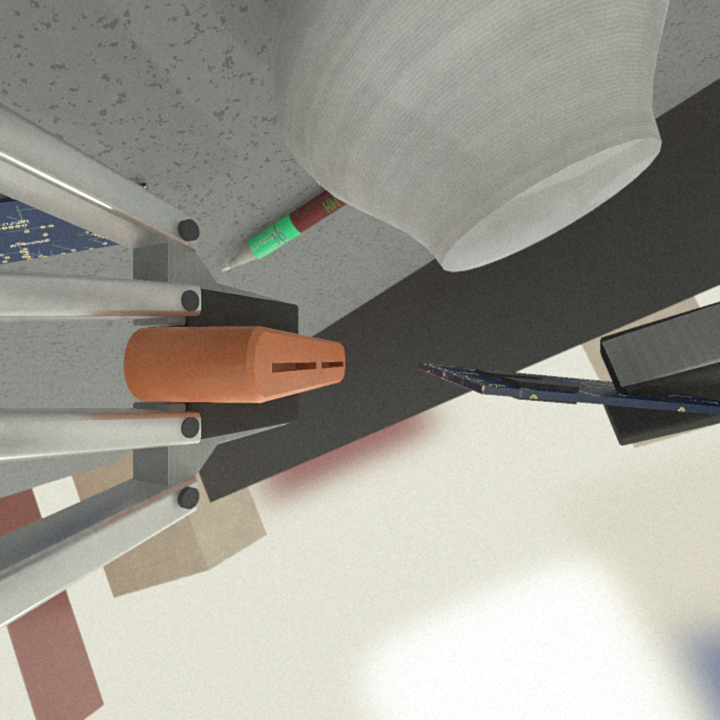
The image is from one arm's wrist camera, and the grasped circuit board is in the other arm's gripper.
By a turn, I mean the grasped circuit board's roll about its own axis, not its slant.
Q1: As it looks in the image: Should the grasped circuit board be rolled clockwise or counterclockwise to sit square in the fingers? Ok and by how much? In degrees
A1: 32° counterclockwise

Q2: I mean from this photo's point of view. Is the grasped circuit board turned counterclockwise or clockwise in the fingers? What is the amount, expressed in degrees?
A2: 32° clockwise

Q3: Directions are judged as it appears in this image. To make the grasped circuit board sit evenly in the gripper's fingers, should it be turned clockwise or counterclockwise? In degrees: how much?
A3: 32° counterclockwise

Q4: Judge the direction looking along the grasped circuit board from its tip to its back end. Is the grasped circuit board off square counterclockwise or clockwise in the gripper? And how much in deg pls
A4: 32° clockwise
